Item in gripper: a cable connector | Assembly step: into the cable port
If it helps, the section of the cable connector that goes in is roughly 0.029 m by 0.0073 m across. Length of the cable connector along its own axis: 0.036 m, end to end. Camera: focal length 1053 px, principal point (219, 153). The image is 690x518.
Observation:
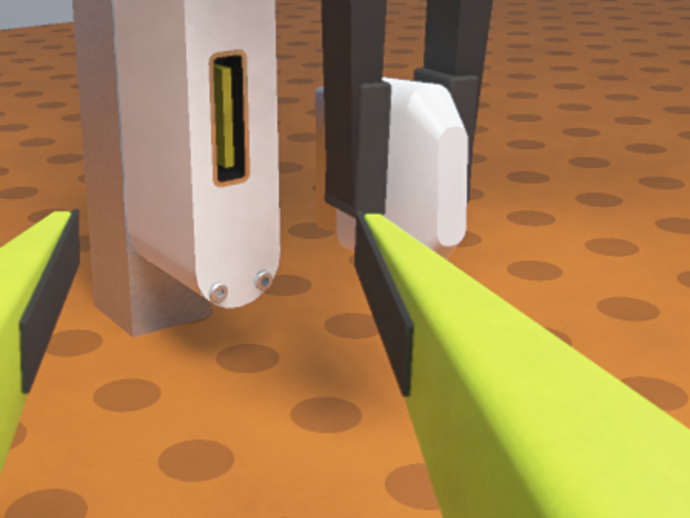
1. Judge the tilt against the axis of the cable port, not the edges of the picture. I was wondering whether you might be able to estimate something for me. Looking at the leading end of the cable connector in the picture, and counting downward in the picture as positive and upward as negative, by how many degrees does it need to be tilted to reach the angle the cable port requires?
-4°

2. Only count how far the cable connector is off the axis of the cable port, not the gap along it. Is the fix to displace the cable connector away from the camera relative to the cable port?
No

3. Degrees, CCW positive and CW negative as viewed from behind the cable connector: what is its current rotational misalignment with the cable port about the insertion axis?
-3°

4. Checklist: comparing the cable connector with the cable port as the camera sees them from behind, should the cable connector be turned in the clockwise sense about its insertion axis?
No
